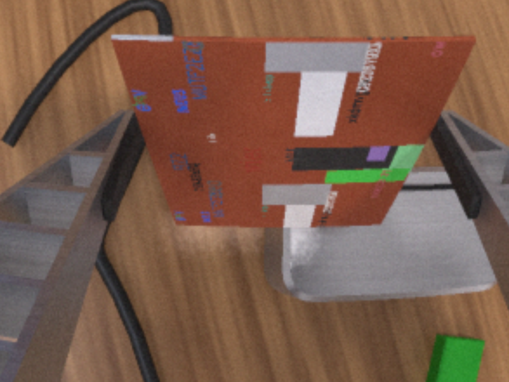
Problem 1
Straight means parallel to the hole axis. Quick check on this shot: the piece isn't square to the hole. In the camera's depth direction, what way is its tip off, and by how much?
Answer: Away from the camera, 4°
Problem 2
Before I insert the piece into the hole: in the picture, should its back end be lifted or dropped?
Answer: Dropped
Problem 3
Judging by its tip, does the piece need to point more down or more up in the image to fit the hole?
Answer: up
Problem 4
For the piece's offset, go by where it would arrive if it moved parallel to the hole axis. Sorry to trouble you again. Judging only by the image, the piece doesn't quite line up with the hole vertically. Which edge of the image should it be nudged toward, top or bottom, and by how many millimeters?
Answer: Top, 2 mm
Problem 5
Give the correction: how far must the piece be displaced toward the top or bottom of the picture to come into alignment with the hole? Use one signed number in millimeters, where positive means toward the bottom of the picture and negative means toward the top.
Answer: -2 mm
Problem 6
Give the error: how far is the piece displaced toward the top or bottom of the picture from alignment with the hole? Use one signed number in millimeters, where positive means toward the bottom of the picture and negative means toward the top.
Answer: +2 mm
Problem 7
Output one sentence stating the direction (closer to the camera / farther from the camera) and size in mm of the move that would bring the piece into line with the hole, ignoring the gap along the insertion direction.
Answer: Move it 39 mm farther from the camera.
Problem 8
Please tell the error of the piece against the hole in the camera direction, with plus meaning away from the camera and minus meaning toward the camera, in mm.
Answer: -39 mm
